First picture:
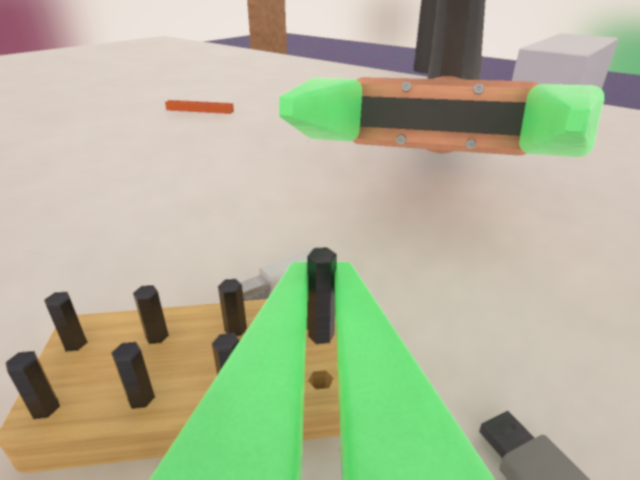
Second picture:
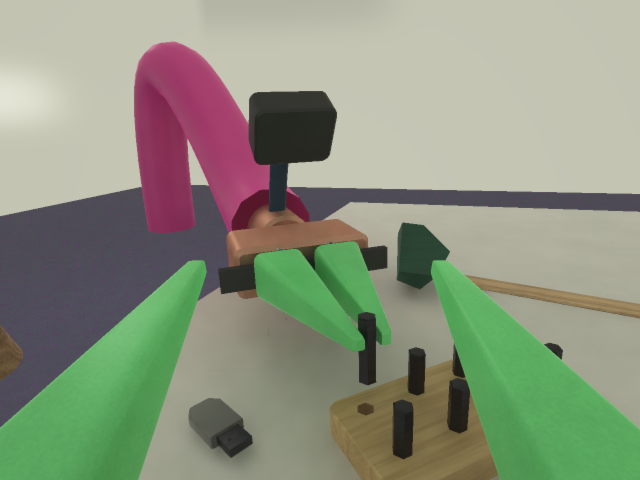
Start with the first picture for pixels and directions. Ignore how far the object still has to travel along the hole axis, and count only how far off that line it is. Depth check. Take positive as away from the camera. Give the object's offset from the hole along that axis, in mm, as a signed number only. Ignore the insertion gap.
+2.6
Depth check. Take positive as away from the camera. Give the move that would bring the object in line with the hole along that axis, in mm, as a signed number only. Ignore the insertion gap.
-2.6
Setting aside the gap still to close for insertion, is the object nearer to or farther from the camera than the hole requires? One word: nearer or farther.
farther
